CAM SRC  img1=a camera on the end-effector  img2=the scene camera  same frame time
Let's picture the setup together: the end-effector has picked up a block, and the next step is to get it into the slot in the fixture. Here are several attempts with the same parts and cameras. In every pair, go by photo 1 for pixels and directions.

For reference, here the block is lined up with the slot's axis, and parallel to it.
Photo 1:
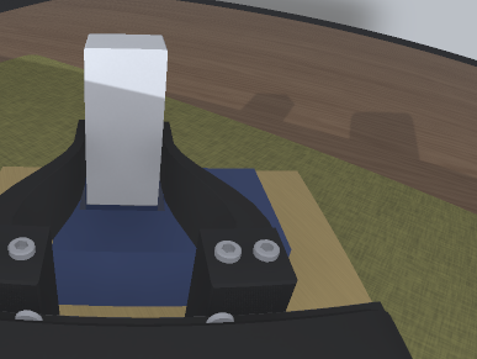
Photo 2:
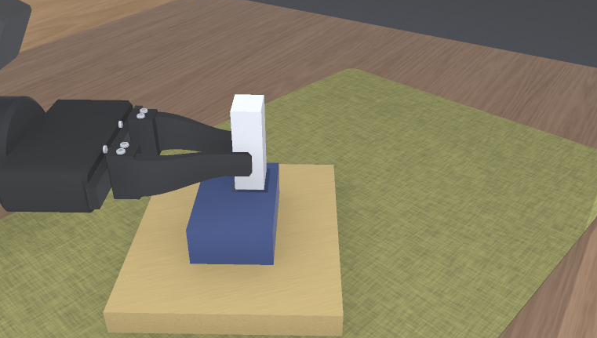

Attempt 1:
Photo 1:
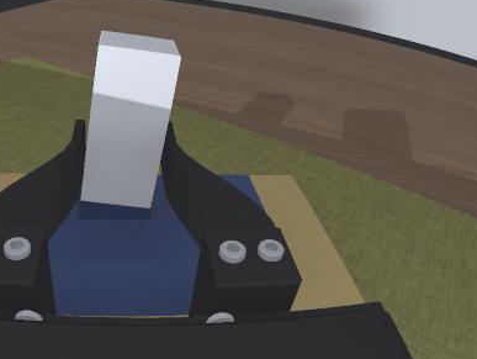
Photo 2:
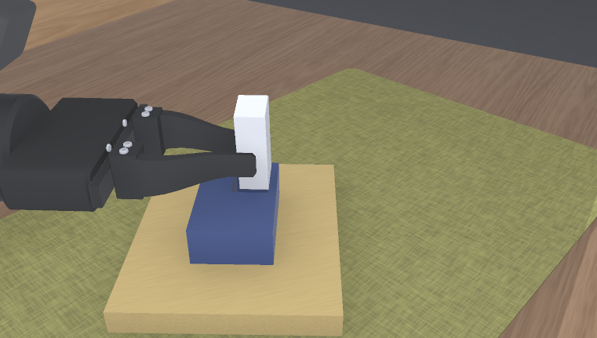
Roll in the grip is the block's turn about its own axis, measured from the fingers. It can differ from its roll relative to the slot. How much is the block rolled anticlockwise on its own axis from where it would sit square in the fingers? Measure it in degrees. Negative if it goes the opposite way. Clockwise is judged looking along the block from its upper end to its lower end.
0
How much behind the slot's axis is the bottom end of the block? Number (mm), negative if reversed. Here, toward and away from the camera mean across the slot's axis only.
3.3
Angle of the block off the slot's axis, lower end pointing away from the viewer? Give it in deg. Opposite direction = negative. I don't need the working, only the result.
0
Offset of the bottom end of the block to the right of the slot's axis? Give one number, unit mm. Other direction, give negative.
0.2
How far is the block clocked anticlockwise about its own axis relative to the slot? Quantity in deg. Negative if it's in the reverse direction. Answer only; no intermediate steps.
-1
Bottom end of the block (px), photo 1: (115, 190)
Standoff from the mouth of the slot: 2.0 mm
